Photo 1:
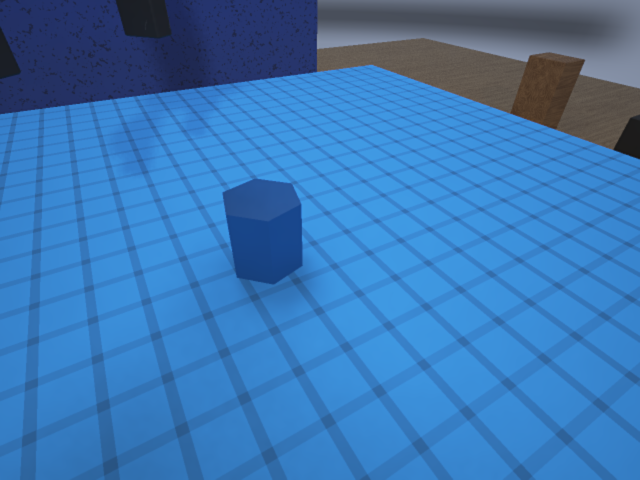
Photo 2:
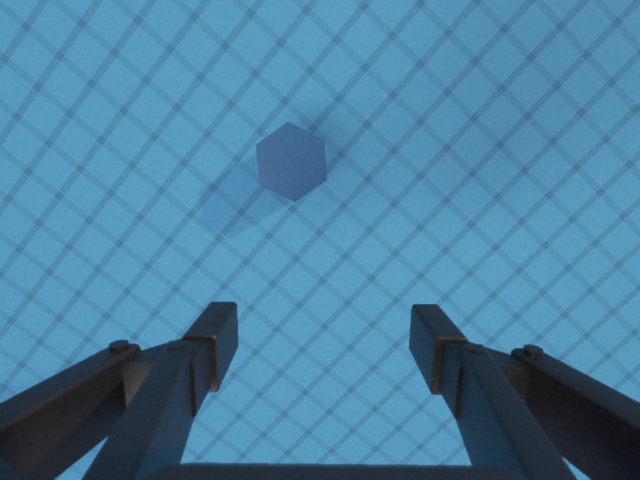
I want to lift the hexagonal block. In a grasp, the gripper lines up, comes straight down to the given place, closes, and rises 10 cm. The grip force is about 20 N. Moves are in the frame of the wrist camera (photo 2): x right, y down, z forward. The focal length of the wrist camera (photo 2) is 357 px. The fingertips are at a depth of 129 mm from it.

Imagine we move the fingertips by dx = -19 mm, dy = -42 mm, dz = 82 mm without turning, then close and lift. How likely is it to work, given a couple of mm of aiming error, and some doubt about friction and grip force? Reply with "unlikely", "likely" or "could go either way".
unlikely

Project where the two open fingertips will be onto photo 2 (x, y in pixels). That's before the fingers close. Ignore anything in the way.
(237, 221) and (342, 222)
